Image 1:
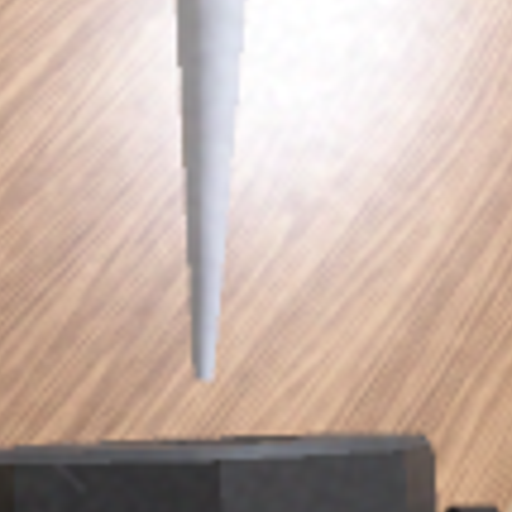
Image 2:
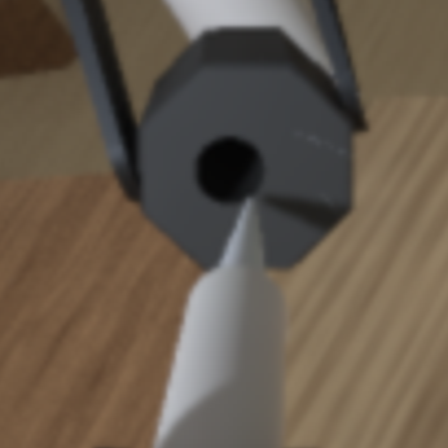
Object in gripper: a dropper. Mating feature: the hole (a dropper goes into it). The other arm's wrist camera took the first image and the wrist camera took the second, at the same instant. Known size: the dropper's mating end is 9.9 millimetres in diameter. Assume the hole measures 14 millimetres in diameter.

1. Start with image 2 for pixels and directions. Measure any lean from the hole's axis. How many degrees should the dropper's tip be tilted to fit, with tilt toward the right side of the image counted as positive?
-2.9°
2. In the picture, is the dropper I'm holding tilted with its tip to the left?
No
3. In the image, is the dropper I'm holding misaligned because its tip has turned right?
Yes
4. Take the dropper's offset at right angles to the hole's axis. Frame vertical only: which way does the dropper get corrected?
Toward the top
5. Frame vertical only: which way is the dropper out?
Toward the bottom
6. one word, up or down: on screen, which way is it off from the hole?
down
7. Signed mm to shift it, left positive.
4.2 mm
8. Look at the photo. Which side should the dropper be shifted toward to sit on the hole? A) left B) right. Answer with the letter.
A
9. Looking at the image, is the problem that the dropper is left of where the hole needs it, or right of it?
It's right of it.
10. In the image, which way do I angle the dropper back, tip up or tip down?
Tip down
